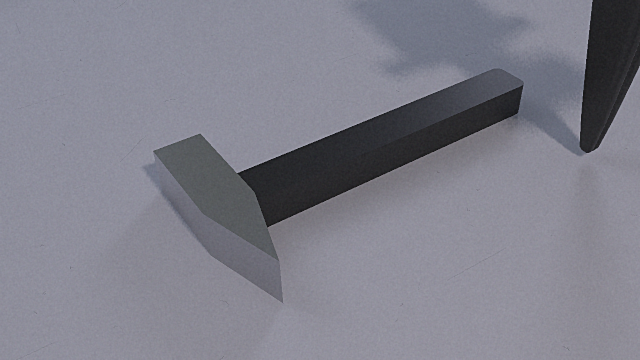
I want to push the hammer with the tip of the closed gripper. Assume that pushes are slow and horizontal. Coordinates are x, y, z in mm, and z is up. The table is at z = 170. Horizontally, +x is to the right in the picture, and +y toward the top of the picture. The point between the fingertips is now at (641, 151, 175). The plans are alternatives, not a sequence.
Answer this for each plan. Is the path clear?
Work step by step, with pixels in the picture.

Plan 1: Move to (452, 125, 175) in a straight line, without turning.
Path of the gripper's tip: (588, 149) to (219, 188)
Height above the table: 5 mm to 5 mm
After 103 mm, a finger hits the hammer at (391, 141).
Answer: No

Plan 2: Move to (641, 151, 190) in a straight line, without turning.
Path of the gripper's tip: (588, 149) to (595, 125)
Height above the table: 5 mm to 20 mm
Nothing is in the way.
Answer: Yes

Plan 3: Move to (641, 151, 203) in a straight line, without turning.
Path of the gripper's tip: (588, 149) to (600, 104)
Height above the table: 5 mm to 33 mm
Nothing is in the way.
Answer: Yes
